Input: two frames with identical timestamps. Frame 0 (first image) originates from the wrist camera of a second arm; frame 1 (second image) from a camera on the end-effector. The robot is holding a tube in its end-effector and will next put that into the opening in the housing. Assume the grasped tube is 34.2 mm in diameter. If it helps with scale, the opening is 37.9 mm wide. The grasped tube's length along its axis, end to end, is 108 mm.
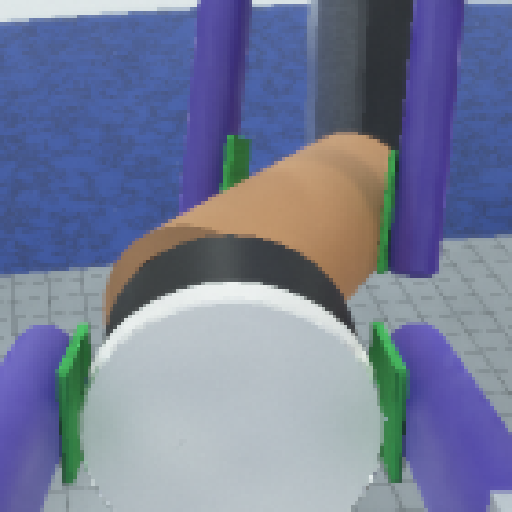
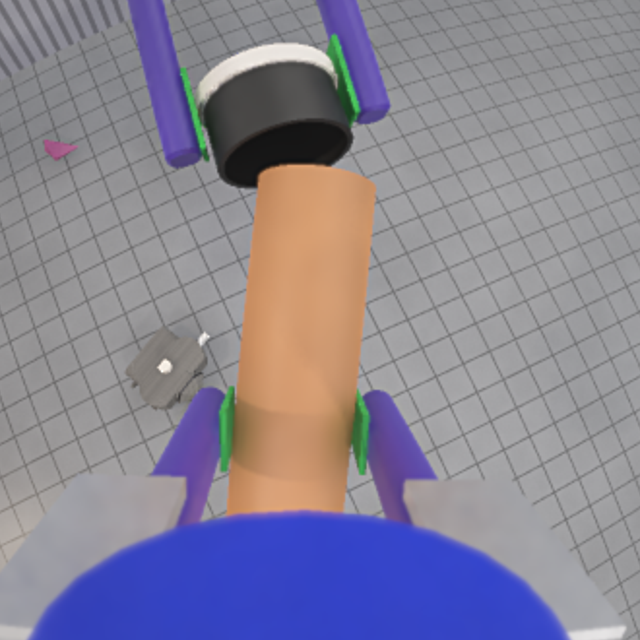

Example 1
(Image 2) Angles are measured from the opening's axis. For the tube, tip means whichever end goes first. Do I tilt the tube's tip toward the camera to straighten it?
No.
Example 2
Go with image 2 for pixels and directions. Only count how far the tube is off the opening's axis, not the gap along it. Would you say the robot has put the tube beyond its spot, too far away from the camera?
Yes
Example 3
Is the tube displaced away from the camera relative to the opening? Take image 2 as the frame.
Yes
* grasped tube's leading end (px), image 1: [192, 322]
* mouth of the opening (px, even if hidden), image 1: [230, 351]
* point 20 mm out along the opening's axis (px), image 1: [229, 298]
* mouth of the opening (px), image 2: [286, 156]
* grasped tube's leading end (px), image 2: [317, 183]
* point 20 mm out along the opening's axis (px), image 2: [304, 215]
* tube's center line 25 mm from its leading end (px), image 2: [308, 266]
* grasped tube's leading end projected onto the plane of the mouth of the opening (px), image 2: [307, 151]
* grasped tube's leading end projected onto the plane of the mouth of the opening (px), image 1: [191, 353]
